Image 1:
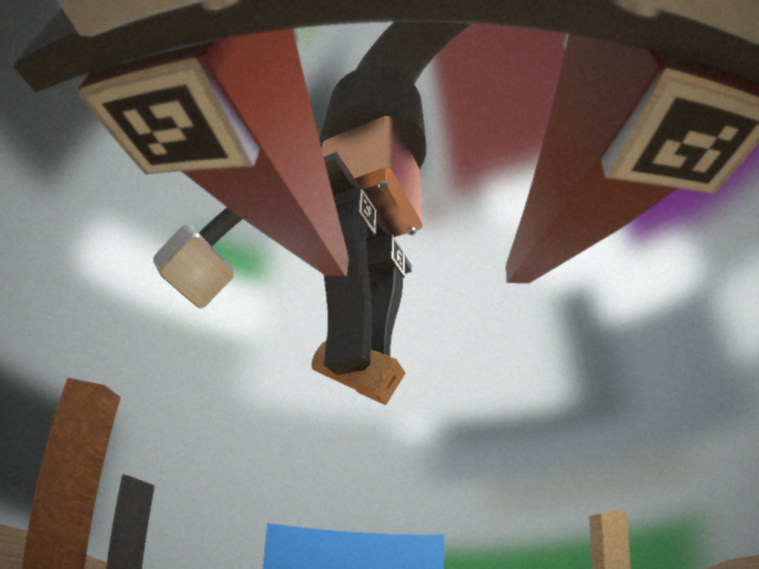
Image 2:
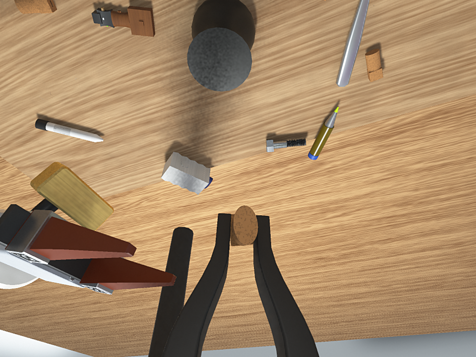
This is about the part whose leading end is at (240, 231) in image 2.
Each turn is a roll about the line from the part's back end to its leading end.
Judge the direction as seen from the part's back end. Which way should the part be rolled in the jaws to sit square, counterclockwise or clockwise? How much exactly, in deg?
Clockwise, 8°
